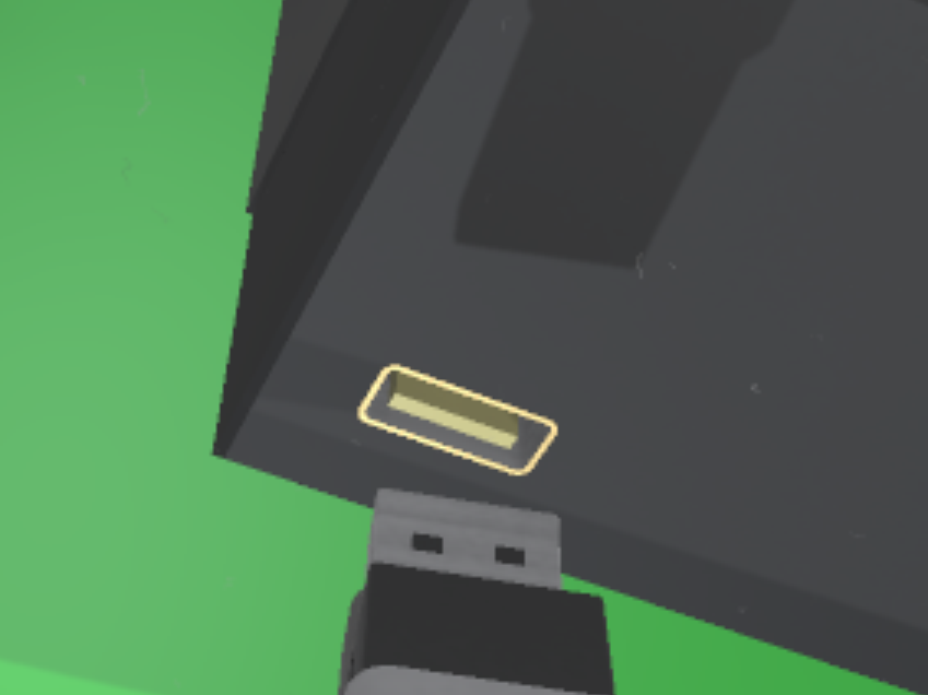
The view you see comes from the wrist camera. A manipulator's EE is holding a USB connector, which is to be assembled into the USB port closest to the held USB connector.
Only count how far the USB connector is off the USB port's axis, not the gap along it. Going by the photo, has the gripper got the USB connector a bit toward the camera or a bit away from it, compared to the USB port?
A bit toward the camera, 2.2 mm.
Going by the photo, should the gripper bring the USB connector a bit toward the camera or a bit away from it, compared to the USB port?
A bit away from the camera, 2.2 mm.
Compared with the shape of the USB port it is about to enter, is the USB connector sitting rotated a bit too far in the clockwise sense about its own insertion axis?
No
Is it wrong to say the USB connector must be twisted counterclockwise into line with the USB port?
Yes
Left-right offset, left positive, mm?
-0.7 mm
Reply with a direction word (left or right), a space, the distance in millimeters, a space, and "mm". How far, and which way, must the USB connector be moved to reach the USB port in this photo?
left 0.7 mm
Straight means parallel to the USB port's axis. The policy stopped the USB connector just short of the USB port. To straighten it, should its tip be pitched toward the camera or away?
Its tip should be pitched toward the camera.
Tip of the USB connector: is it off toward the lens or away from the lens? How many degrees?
Away from the lens, 12.2°
